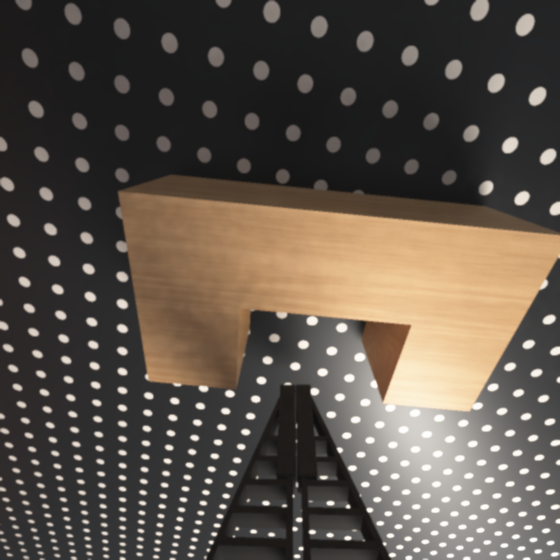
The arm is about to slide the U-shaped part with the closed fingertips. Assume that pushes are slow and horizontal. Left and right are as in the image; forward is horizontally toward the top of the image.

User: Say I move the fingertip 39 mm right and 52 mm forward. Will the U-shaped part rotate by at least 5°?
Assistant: Yes.
